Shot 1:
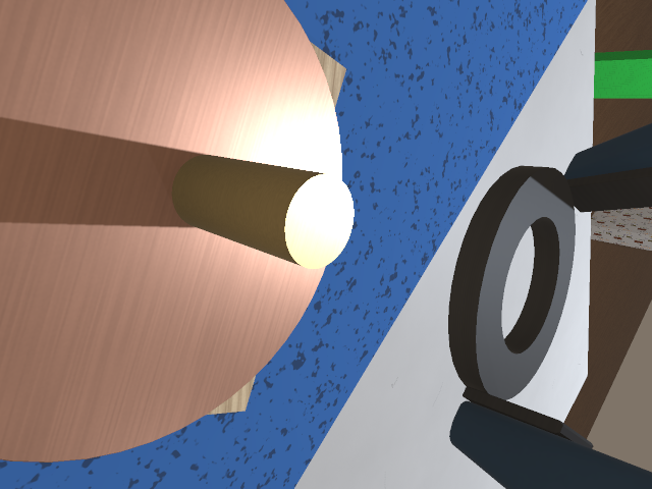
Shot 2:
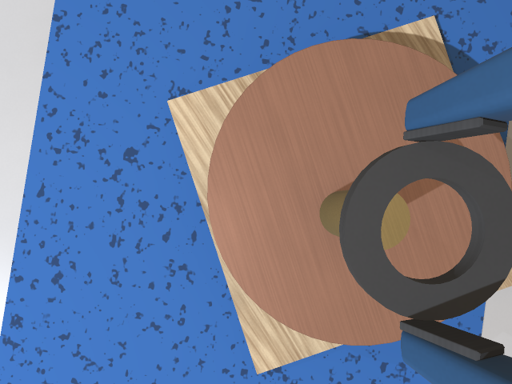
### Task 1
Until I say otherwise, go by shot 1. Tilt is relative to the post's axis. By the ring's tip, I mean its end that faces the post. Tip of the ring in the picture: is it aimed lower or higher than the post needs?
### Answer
lower
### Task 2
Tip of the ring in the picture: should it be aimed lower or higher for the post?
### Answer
higher
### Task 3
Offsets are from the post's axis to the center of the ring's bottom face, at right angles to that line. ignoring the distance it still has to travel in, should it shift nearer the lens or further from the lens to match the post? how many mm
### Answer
nearer the lens, 4.4 mm
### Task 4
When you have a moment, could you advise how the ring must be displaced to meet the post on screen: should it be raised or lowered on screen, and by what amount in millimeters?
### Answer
Raised, 1.4 mm
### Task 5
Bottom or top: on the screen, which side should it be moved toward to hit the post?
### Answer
top
